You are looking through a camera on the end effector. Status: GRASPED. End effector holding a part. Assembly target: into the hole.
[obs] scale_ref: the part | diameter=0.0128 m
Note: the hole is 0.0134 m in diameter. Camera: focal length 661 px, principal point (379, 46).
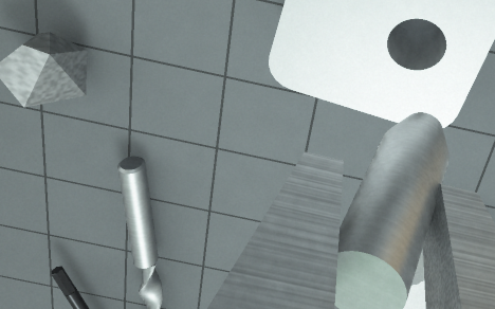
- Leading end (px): (423, 130)
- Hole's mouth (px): (416, 45)
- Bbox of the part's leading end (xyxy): [403, 112, 443, 147]
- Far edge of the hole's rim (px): (416, 70)
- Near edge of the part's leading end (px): (424, 112)
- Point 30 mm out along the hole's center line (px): (413, 125)
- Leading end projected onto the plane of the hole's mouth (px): (424, 57)

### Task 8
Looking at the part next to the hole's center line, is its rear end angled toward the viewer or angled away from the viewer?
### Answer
Toward

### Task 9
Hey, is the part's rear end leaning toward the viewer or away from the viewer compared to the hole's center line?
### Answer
Toward

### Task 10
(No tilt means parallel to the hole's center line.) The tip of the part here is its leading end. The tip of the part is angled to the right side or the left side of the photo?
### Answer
It is angled to the right side.

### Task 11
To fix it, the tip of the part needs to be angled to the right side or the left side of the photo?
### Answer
It needs to be angled to the left side.

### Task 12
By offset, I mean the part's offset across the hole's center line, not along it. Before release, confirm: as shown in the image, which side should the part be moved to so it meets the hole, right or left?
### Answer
Left

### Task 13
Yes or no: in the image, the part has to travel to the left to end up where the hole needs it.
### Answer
Yes

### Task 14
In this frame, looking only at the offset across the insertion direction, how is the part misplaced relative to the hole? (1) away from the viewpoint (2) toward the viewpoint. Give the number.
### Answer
1

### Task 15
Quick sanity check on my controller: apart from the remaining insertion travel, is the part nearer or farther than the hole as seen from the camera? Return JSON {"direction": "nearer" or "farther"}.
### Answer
{"direction": "farther"}
